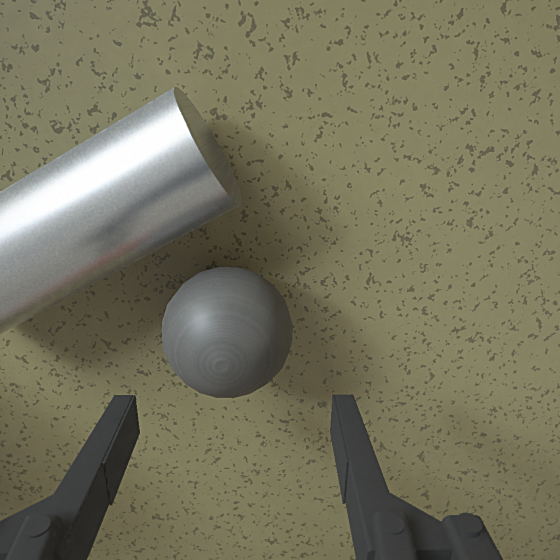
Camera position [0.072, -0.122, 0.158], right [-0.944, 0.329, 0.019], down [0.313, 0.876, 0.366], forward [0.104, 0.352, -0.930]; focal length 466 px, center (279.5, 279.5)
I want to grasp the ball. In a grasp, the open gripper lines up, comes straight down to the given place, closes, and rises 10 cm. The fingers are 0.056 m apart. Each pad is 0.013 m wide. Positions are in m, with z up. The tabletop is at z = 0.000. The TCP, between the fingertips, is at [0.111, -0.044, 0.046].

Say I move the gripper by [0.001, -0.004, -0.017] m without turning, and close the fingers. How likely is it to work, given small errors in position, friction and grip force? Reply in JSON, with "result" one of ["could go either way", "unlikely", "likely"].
{"result": "could go either way"}

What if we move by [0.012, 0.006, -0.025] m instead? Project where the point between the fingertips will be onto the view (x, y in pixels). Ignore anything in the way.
[214, 390]

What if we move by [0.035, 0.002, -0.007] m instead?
[135, 436]
